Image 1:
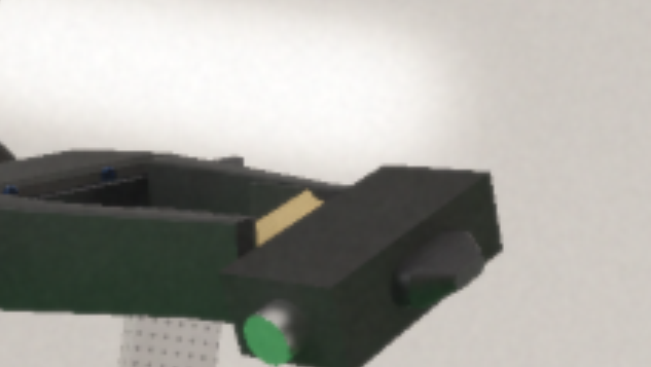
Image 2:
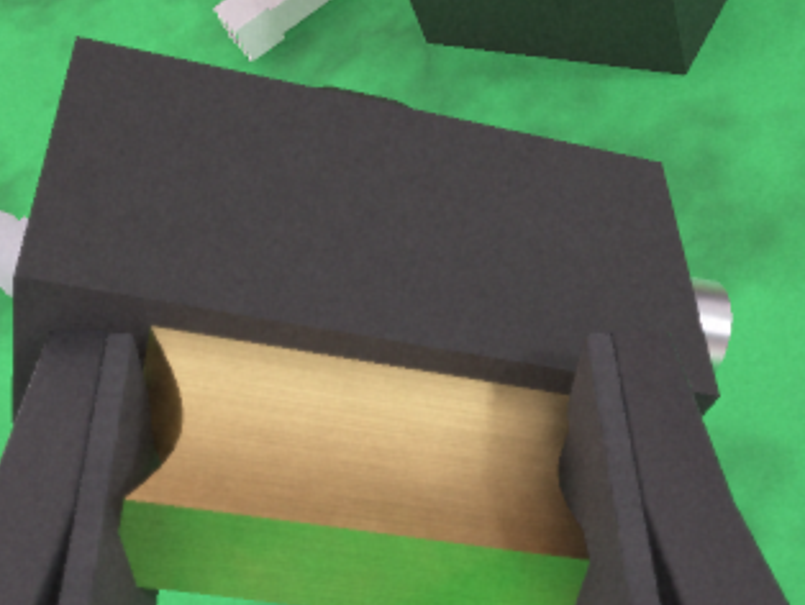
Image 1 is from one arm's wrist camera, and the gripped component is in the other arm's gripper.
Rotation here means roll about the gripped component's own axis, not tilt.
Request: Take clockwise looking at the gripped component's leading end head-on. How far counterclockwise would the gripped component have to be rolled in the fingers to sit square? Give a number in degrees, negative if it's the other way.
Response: -15
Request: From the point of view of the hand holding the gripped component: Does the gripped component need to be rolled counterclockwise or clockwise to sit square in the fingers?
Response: Counterclockwise
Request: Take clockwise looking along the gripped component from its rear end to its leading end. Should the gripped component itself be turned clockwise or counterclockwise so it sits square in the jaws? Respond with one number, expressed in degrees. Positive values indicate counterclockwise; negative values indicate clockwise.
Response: 15
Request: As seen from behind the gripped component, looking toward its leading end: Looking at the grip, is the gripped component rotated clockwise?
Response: Yes
